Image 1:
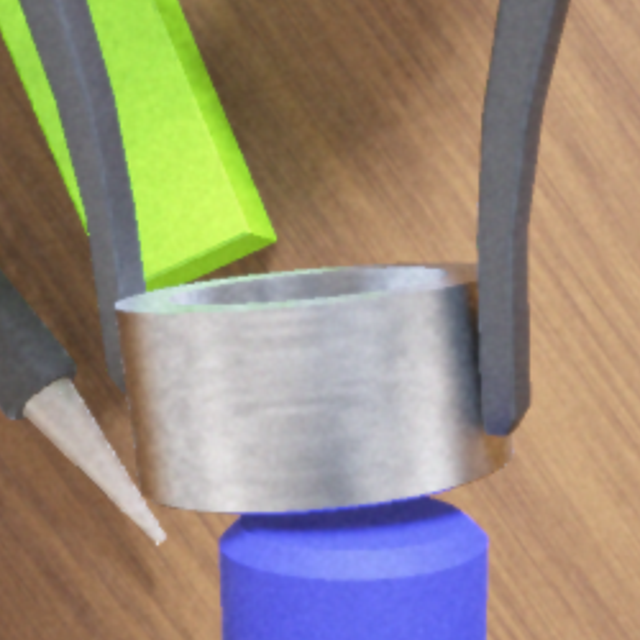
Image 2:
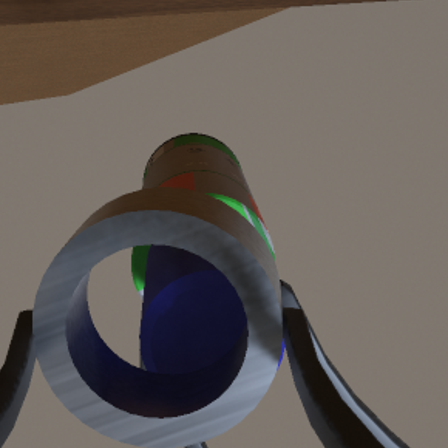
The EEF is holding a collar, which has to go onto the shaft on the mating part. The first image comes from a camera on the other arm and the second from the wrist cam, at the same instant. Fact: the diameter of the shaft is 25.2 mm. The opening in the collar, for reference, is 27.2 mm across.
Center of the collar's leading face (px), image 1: (327, 469)
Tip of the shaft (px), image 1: (353, 518)
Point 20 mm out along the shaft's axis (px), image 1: (352, 302)
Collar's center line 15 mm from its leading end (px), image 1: (311, 317)
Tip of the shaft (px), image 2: (213, 344)
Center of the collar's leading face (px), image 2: (168, 297)
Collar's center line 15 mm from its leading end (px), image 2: (158, 326)
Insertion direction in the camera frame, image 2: [-0.03, -0.28, 0.96]
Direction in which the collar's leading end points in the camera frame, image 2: [0.06, -0.29, 0.96]
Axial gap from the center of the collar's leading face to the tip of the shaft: 2 mm
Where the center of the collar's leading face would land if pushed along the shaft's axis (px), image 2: (168, 294)
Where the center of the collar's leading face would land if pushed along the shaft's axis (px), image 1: (327, 487)
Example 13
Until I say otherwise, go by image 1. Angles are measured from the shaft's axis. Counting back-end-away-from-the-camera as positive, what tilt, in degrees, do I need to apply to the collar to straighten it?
-2 degrees
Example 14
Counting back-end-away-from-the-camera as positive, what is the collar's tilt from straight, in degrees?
2 degrees
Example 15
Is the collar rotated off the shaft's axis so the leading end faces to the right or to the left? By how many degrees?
Right, 5°
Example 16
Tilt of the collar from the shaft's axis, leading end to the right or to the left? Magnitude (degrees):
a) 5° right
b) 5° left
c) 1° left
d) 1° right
a
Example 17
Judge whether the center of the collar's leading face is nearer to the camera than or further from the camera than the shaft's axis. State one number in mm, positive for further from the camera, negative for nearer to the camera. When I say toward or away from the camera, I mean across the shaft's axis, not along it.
11
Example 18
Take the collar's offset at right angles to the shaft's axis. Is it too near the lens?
No
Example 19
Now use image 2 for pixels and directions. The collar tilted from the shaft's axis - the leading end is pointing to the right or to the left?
Right
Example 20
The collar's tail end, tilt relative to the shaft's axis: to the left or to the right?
Left
